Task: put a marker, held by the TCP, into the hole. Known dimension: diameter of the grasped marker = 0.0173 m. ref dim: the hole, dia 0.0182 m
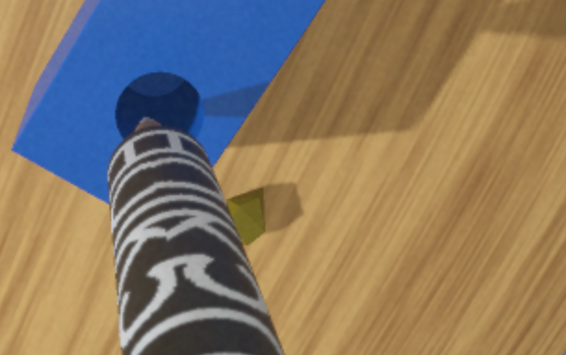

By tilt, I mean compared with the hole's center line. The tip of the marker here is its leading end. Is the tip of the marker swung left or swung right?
It's swung left.

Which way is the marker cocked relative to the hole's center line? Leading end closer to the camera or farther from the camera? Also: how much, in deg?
1° farther

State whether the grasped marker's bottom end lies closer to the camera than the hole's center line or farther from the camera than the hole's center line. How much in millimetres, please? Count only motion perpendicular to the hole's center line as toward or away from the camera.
0 mm

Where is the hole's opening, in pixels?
[159, 115]

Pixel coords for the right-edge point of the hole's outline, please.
[204, 111]

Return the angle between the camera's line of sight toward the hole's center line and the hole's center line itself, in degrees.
18

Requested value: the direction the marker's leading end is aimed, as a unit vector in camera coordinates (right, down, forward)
[0.01, -0.38, 0.92]

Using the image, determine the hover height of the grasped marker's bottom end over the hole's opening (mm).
4

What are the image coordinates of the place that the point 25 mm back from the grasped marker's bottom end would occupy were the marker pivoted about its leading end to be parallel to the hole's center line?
[149, 168]

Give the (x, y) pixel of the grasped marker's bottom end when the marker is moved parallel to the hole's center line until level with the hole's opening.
[145, 114]
